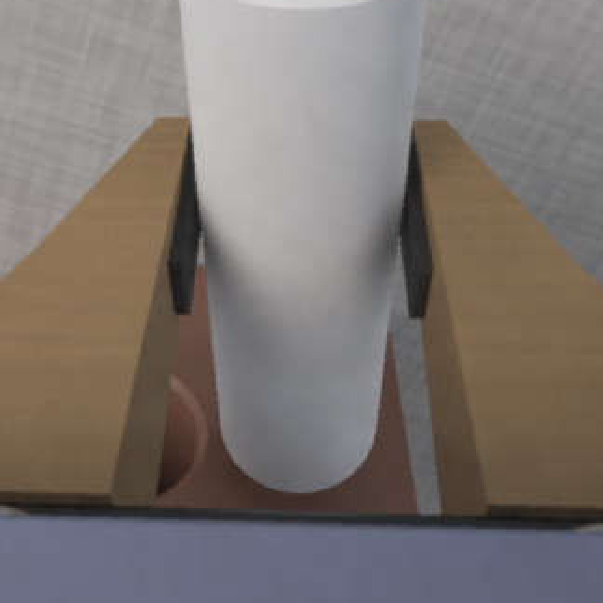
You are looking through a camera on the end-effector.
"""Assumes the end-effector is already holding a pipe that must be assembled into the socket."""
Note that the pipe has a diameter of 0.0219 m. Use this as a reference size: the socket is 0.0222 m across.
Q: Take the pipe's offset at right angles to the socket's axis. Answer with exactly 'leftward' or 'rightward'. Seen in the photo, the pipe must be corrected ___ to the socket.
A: leftward
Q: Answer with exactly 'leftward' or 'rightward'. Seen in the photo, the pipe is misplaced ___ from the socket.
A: rightward
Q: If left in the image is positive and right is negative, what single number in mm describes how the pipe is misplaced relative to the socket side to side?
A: -22.9 mm
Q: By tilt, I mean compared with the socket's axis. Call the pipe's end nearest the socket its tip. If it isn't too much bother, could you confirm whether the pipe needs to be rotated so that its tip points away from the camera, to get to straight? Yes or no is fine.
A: No
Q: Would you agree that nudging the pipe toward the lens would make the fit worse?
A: No
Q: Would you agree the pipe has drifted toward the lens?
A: No
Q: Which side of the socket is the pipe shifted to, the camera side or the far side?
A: The far side, 6.6 mm.
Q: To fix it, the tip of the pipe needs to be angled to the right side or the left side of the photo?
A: It needs to be angled to the left side.
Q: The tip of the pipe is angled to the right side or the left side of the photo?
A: It is angled to the right side.
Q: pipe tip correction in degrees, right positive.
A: -14
